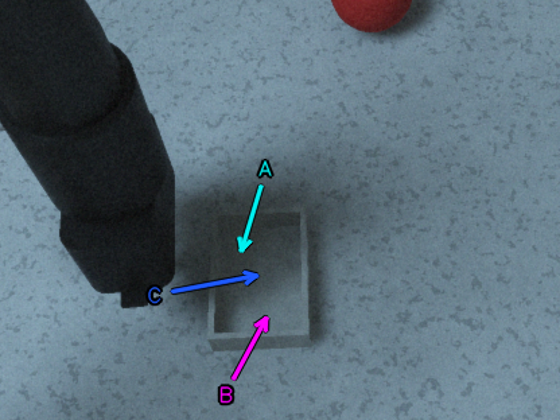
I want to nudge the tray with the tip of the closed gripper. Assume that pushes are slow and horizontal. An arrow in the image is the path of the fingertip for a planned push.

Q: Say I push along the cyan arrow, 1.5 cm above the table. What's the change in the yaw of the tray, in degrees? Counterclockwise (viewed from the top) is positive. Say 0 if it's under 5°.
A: 12
